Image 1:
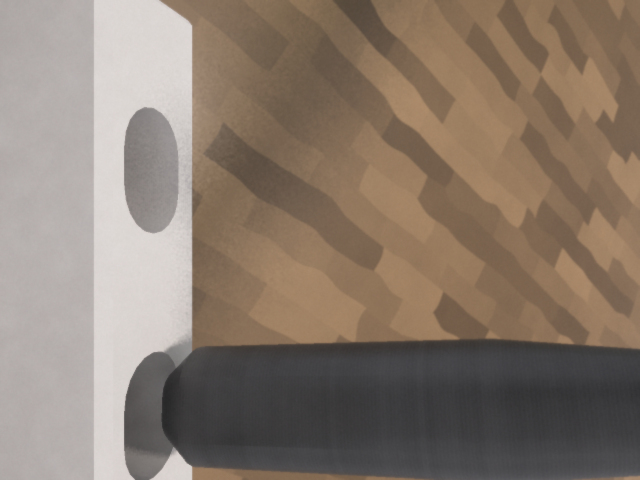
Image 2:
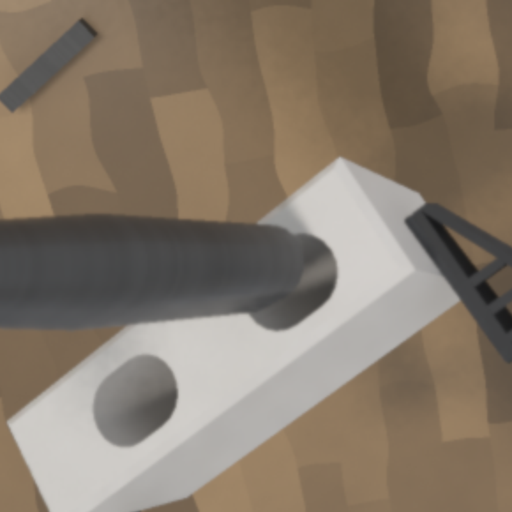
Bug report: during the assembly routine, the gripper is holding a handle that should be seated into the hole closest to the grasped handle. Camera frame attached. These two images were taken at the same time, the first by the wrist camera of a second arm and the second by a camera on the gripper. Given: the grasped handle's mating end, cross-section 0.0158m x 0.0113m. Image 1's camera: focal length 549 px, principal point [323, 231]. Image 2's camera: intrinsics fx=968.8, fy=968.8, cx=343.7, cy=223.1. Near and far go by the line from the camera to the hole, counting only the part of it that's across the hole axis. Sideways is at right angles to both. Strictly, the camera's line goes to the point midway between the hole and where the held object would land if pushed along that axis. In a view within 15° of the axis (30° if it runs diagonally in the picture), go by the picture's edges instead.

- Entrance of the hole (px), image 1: [153, 414]
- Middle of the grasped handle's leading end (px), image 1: [176, 404]
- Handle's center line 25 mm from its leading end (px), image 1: [348, 406]
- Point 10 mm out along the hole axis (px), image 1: [220, 422]
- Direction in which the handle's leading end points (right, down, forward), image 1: [-0.94, 0.09, 0.32]
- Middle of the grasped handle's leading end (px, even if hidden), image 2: [271, 269]
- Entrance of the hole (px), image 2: [289, 282]
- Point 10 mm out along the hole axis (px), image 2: [259, 278]
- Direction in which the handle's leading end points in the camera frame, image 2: [0.43, 0.03, 0.90]
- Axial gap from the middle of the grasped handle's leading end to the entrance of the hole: 1.8 mm
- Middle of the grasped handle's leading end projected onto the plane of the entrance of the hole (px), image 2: [276, 269]
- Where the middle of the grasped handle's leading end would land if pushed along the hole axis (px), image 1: [165, 403]
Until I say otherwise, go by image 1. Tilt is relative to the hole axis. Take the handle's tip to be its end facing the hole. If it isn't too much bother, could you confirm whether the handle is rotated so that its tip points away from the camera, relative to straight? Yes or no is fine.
Yes
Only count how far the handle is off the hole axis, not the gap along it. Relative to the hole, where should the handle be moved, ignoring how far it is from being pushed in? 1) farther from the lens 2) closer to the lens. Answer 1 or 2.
2
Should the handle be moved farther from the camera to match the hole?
No
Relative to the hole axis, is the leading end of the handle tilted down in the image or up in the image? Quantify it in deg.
4.2° down
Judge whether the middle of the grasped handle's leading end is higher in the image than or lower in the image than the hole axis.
Higher
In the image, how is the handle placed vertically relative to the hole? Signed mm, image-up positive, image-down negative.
+1.6 mm
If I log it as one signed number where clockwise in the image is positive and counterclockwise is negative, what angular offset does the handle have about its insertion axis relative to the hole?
10.5°
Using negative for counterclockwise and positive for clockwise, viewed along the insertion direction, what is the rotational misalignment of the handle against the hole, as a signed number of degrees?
+10.5°
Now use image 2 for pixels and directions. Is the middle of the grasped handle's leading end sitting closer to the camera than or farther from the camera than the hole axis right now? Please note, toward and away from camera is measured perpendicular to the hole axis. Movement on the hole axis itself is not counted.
Farther
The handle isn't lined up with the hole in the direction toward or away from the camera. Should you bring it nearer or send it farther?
Nearer
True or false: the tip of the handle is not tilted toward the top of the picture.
False
